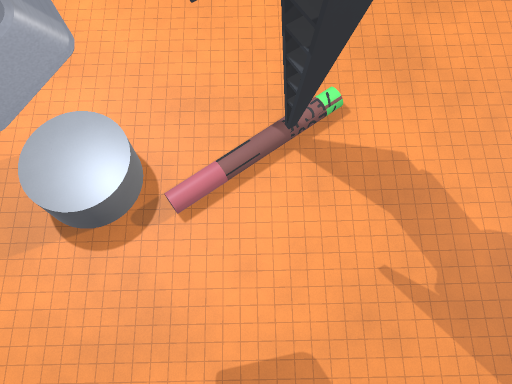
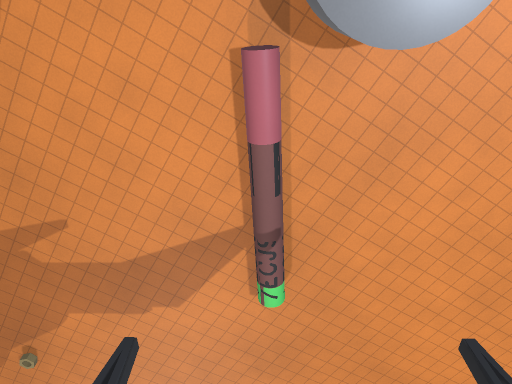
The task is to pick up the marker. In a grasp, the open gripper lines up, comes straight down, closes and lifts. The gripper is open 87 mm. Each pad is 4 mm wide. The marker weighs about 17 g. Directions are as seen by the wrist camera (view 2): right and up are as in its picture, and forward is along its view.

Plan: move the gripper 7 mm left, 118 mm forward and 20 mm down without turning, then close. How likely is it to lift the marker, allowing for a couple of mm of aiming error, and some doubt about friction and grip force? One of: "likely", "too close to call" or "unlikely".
likely

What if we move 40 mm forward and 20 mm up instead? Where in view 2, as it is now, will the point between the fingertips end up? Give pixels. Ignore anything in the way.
(285, 246)

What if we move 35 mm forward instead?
(287, 303)
